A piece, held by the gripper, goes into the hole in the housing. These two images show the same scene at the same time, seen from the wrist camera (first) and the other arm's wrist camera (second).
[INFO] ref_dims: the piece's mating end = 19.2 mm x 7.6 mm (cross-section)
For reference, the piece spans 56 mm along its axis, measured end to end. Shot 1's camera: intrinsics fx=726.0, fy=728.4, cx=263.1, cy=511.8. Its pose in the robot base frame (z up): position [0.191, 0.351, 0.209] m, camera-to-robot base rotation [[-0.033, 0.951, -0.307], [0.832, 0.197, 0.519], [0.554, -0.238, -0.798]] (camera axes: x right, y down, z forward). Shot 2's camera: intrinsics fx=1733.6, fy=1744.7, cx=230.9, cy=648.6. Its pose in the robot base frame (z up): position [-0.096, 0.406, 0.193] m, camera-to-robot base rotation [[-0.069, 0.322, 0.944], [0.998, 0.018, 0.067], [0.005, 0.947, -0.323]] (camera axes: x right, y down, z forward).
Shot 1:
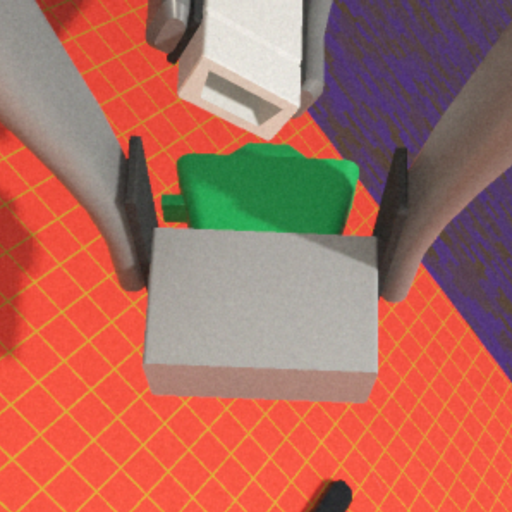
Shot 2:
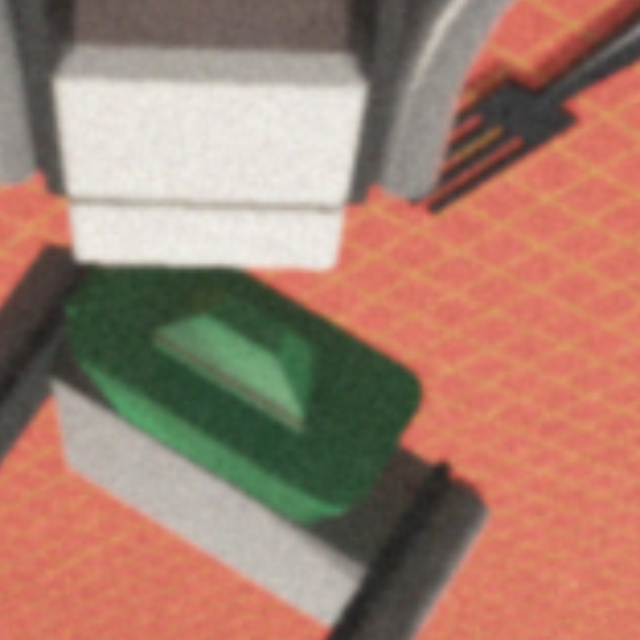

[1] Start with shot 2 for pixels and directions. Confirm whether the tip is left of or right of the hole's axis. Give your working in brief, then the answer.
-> Tip at (249,323), hole at (206,202)
Gap along the axis ≈ 14.4 mm
Pushed straight in, it lands at (254,258)
Its miss has a component of 51.3 px right
Scale that way ≈ 10.21 px/mm
Offset = 51.3 / 10.21 = 5.0 mm
=> right
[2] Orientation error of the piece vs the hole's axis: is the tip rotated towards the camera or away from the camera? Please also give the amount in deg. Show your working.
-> Tip at (249,323)
50 mm back along its center line: (235,489)
If it were straight, that would be at (235,490)
The difference has a component of 1.0 px away from the camera
At about 7.1 px/mm, that's 1.0 / 7.1 = 0.1 mm
Its tail end leans asin(0.1 / 50) = 0° that way
=> 0°
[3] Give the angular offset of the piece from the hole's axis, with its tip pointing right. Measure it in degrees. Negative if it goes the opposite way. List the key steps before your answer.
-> Tip at (249,323)
50 mm back along its center line: (235,489)
If it were straight, that would be at (235,490)
The difference has a component of 0.4 px right
At about 7.5 px/mm, that's 0.4 / 7.5 = 0.1 mm
Its tail end leans asin(0.1 / 50) = 0° that way
=> 0
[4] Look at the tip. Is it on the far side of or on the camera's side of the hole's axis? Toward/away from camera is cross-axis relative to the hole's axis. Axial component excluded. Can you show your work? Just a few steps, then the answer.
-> Shot 2: tip at (249,323), hole at (206,202)
Shot 1: tip at (268,149), hole at (238,101)
Let g be the gap along the axis, d the offset away from shot 2's camera, and s the offset to the right in shot 2
s ≈ 5.0 mm
In shot 2 it looks 12.2 mm out along the axis: 0.49 g - 0.87 d + 0.03 s = 12.2
In shot 1 it looks 8.6 mm out along the axis: 0.73 g + 0.61 d + 0.3 s = 8.6
Solving: g = 14.5 mm, d = -5.7 mm
=> camera's side
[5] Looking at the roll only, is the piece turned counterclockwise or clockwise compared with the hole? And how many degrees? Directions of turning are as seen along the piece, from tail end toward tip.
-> 31° counterclockwise
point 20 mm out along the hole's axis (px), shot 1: (234,177)
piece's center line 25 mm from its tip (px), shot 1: (264,250)
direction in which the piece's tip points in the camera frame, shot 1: [0.03, -0.97, 0.23]
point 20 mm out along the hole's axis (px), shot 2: (203,295)
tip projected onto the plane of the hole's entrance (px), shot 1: (270,94)
